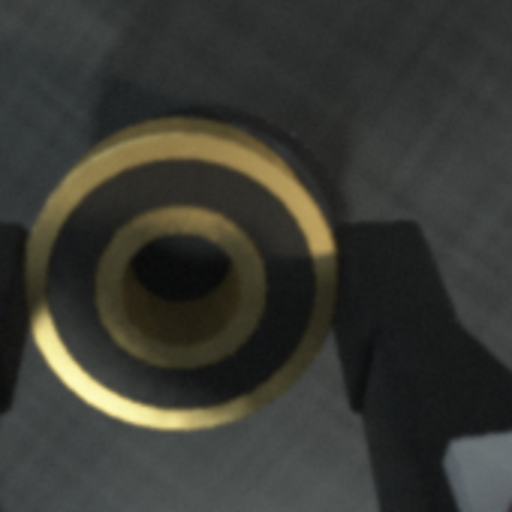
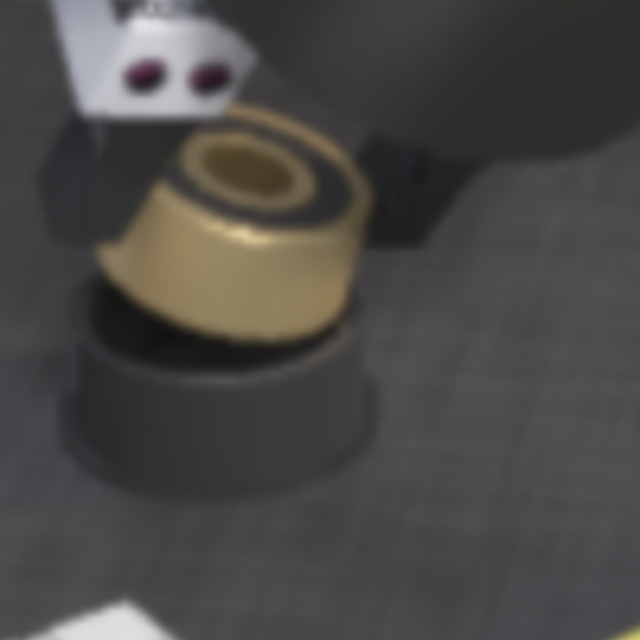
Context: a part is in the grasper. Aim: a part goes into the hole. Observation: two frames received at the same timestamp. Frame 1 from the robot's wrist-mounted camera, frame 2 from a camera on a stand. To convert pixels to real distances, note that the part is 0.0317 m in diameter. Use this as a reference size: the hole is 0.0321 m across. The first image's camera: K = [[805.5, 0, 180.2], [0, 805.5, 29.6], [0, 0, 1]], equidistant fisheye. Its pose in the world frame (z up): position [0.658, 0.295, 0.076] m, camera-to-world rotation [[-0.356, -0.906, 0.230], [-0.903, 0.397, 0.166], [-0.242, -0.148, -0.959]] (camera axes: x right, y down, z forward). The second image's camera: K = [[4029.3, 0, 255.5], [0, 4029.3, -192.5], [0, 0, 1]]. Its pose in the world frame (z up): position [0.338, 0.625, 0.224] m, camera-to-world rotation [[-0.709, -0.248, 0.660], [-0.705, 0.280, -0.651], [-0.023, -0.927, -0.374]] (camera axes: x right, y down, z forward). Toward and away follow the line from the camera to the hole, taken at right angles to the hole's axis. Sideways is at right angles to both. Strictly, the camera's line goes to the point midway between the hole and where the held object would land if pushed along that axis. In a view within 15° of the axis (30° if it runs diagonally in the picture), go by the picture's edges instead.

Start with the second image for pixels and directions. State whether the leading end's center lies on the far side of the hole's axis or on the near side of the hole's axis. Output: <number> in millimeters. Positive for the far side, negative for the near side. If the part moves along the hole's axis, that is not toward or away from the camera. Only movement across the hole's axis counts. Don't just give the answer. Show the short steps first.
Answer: The second image: leading end at [219, 263], hole at [216, 306]
The first image: leading end at [180, 253], hole at [178, 265]
Let g be the gap along the axis, d the offset away from the second image's camera, and s the offset to the right in the second image
s ≈ 0.5 mm
In the second image it looks 5.2 mm out along the axis: 0.87 g + 0.48 d = 5.2
In the first image it looks -0.9 mm out along the axis: 0.28 g - 0.76 d - 0.59 s = -0.9
Solving: g = 4.6 mm, d = 2.5 mm
=> 2.5

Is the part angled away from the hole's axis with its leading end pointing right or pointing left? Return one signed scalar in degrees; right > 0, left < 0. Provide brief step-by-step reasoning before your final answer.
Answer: Leading end at [219, 263]
10 mm back along its center line: [240, 195]
If it were straight, that would be at [217, 191]
The difference has a component of 22.7 px right
At about 8.16 px/mm, that's 22.7 / 8.16 = 2.8 mm
Its tail end leans asin(2.8 / 10) = 16° that way, so its leading end points left
=> -16

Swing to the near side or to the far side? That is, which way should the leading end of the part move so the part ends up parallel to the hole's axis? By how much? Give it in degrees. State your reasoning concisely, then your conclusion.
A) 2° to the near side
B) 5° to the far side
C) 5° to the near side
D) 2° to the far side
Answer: If it were straight, the part would be seen about 62° from end-on
It's seen about 60° from end-on
Its tail end leans 62 - 60 = 2° to the near side, so its leading end points to the far side
=> A
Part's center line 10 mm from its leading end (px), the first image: [180, 279]
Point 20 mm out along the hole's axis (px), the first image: [128, 292]
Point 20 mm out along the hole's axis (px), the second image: [212, 161]
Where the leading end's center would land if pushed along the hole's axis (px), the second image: [220, 296]
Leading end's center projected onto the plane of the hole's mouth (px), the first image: [189, 249]

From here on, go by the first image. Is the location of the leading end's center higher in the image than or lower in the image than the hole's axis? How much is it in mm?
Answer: 1.1 mm higher
